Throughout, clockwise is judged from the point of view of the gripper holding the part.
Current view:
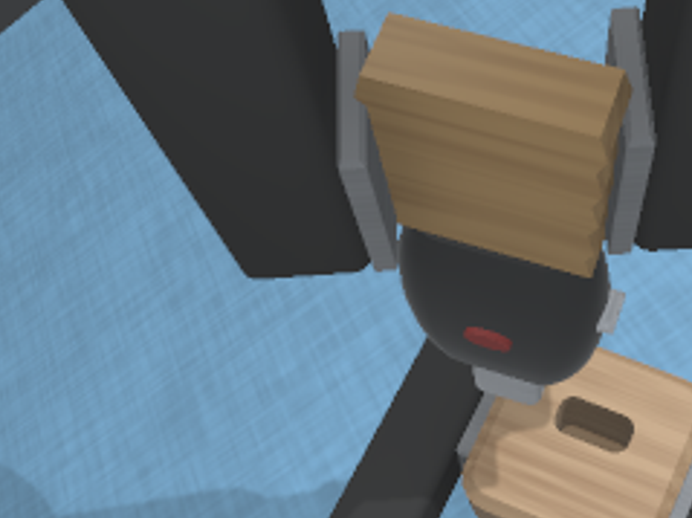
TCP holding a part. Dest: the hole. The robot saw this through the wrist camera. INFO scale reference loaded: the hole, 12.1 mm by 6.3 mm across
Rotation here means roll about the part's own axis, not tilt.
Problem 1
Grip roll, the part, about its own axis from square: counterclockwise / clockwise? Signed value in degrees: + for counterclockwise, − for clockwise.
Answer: -22
